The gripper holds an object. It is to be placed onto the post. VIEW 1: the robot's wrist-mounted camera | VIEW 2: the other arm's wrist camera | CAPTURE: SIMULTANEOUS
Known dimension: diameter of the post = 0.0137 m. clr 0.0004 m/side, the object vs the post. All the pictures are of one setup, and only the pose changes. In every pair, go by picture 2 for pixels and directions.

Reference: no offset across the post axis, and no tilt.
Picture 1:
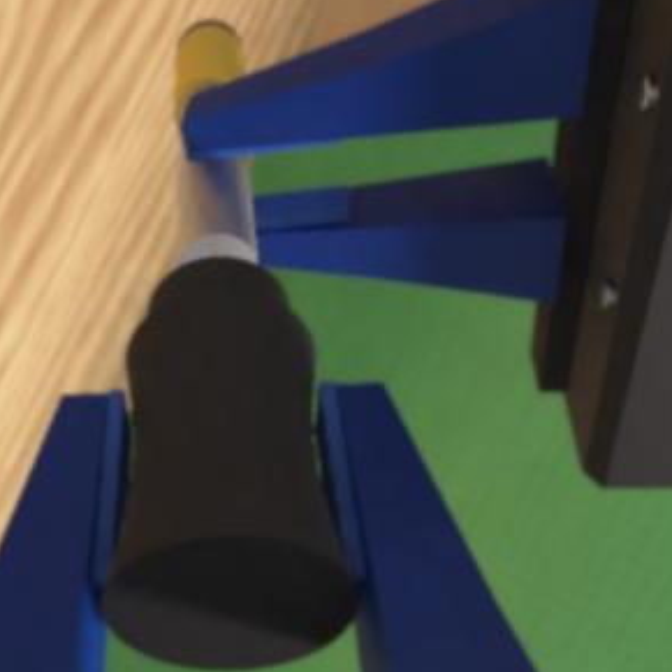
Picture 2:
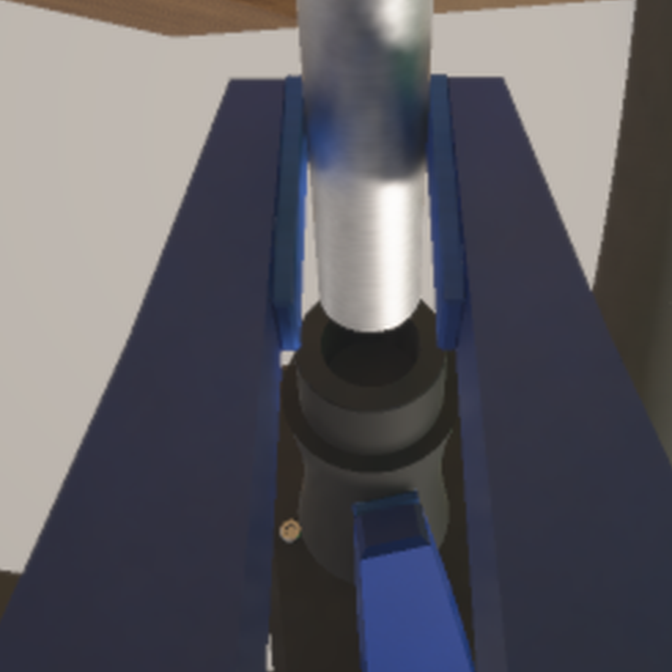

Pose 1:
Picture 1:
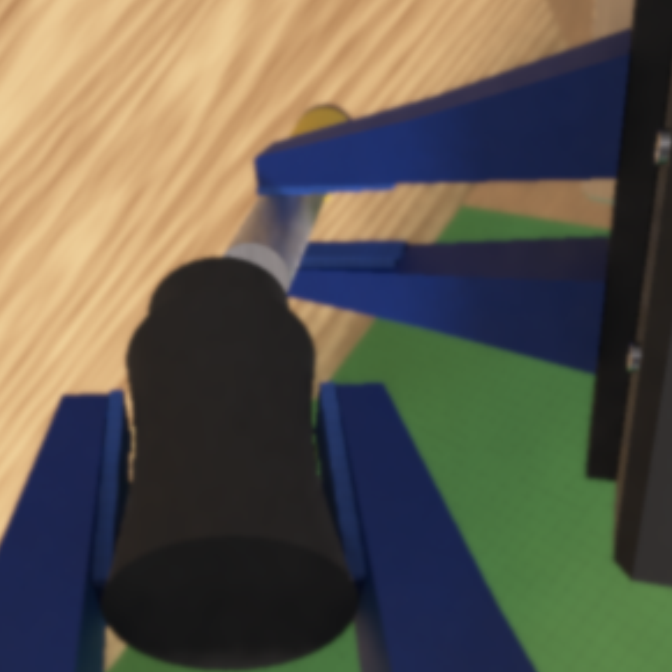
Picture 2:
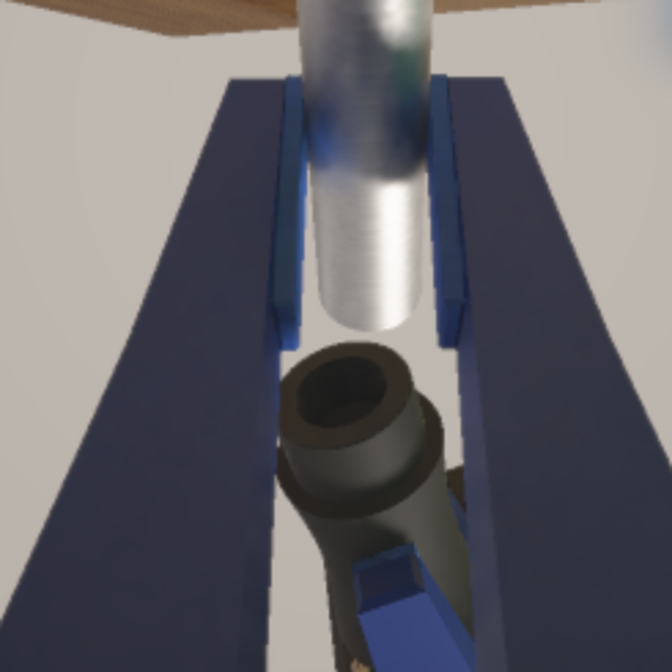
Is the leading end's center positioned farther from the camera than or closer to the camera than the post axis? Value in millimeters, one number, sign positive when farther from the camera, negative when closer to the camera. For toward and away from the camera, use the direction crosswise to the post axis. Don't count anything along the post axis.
-0.4

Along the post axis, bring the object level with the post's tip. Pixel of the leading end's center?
[335, 293]

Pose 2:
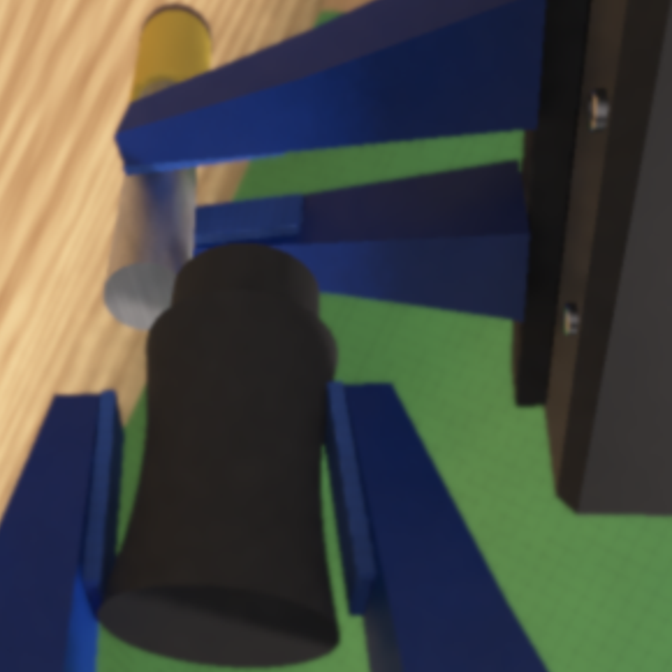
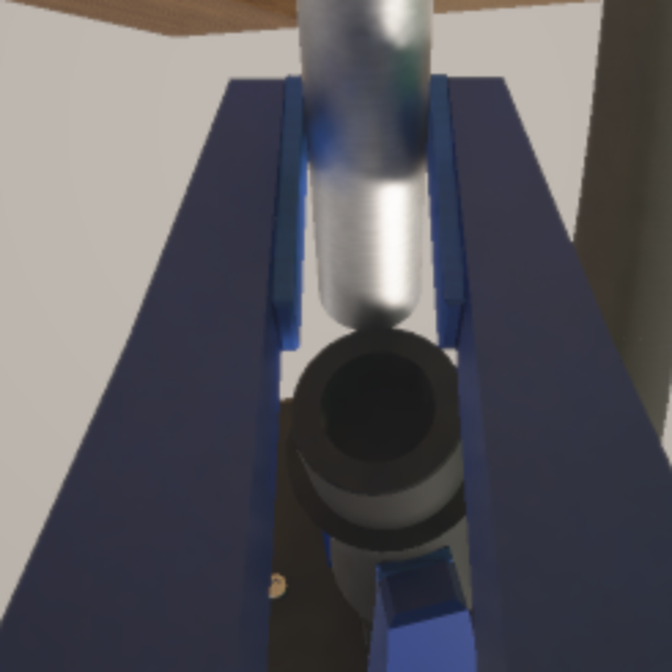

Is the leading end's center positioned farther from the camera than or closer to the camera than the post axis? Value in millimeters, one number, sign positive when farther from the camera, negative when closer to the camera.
-15.7

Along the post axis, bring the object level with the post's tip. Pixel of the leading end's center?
[377, 392]
